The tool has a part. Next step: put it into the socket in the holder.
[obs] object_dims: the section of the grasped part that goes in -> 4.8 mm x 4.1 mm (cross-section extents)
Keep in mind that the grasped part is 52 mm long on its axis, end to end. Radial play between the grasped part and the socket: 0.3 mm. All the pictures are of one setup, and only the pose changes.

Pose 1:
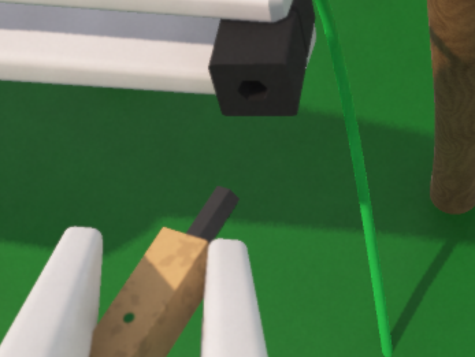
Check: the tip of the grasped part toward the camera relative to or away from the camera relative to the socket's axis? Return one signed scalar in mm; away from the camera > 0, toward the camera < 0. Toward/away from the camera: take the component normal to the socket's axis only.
5.9

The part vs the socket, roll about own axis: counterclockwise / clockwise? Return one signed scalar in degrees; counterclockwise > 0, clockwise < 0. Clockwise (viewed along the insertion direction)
4

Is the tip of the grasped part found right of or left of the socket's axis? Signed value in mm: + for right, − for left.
-0.4

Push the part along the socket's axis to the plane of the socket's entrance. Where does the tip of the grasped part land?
(245, 113)

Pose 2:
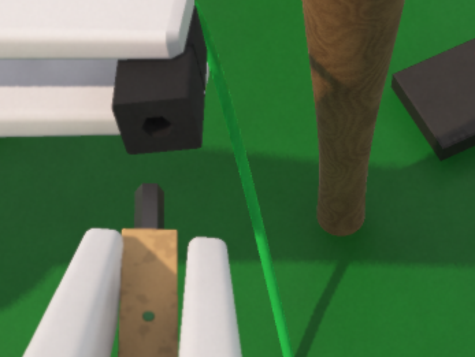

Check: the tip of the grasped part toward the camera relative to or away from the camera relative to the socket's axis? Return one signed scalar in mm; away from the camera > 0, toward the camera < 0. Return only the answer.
3.2

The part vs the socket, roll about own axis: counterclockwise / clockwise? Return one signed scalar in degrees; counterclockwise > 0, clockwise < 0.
-14

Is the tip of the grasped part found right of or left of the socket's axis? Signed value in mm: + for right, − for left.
-0.3

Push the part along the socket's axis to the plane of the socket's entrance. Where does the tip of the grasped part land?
(154, 139)
